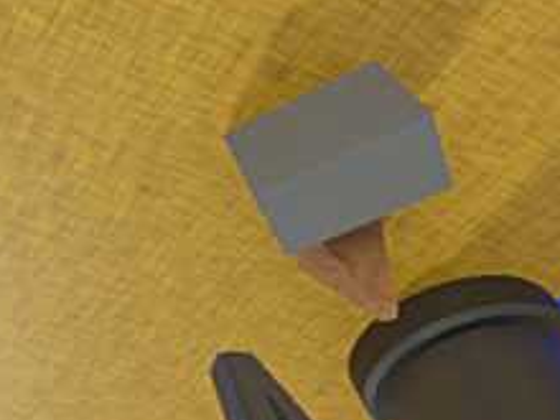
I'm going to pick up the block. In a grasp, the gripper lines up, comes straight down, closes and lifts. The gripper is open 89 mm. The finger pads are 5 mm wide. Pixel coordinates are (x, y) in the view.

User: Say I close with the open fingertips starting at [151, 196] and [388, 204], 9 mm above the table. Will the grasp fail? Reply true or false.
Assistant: true
